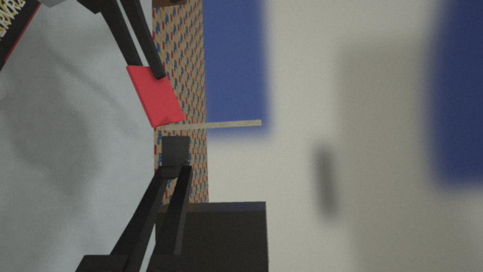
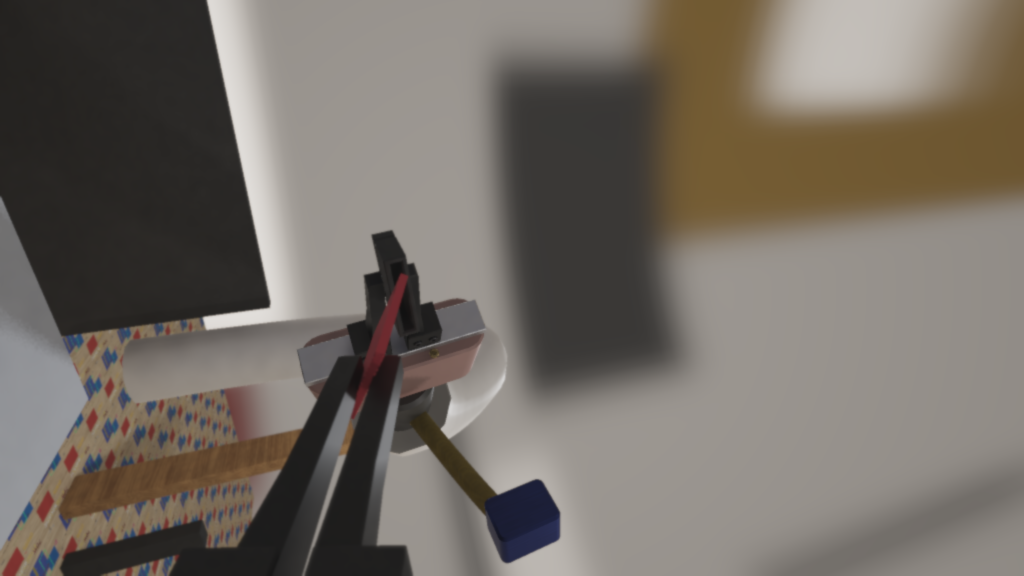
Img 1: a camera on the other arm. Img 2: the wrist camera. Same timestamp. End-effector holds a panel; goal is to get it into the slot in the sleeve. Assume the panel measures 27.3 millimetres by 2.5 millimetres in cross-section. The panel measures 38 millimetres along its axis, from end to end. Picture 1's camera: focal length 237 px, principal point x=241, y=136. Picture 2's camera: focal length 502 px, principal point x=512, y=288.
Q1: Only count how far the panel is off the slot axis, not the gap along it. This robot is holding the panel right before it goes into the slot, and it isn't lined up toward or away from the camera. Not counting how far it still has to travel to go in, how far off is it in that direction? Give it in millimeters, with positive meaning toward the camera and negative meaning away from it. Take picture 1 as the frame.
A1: -5.1 mm

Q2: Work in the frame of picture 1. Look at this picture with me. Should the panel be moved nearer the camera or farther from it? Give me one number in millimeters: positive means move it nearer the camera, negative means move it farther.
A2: +5.1 mm

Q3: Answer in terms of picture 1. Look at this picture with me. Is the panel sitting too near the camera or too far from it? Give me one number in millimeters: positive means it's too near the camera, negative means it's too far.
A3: -5.1 mm

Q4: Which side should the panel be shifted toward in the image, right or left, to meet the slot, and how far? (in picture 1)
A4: Right, 4.1 mm

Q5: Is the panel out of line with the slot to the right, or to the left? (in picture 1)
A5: left

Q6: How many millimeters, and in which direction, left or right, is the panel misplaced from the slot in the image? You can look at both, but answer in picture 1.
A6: 4.1 mm, left

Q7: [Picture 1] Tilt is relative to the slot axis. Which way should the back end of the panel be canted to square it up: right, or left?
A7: It should be canted right.
